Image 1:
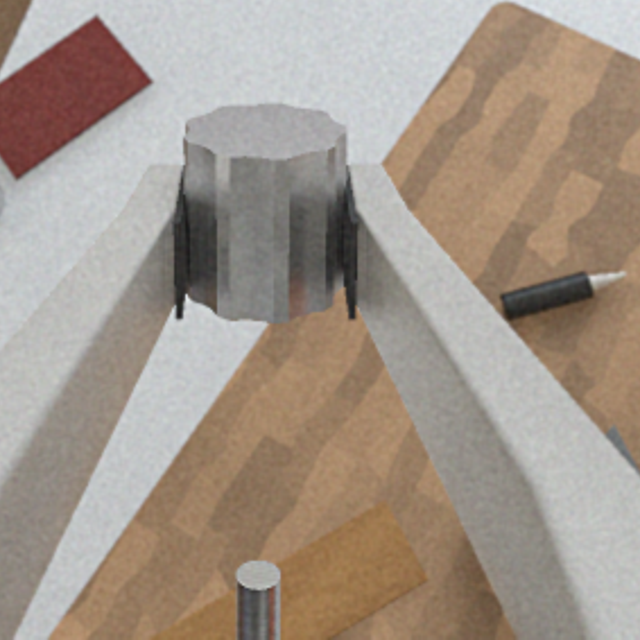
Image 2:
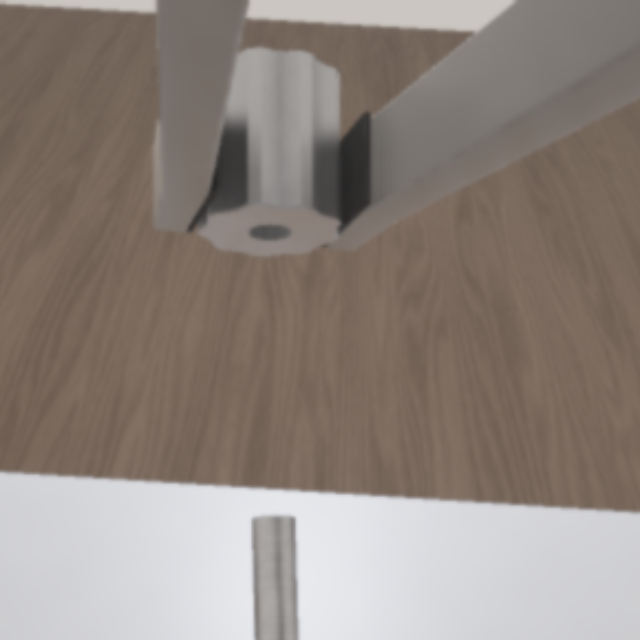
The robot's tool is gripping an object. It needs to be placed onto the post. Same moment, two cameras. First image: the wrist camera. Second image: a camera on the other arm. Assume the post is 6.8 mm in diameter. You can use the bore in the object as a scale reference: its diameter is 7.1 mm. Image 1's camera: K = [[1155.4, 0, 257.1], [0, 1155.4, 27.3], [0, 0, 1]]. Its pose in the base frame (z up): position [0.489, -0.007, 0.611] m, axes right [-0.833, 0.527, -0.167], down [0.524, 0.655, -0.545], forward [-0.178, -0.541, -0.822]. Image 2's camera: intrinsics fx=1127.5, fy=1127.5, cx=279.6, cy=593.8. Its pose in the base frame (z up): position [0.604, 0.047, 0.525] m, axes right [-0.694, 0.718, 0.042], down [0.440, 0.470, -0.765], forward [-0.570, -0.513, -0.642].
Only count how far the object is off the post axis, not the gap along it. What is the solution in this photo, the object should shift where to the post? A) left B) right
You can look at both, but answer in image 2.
A
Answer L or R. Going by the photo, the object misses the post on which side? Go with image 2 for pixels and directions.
R
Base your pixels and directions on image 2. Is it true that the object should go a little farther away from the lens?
No
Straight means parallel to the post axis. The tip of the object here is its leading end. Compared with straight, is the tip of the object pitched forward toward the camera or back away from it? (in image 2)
The tip is pitched back away from the camera.
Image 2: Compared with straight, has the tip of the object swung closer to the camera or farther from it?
farther
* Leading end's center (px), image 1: (264, 285)
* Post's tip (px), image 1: (258, 574)
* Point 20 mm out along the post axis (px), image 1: (258, 453)
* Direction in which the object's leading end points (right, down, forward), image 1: [0.00, 0.97, 0.26]
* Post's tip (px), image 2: (273, 518)
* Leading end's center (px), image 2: (269, 232)
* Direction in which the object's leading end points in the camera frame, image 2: [0.00, 1.00, -0.04]
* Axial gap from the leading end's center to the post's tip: 46.1 mm
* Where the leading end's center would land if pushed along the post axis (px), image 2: (277, 519)
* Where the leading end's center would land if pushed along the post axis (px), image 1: (264, 571)
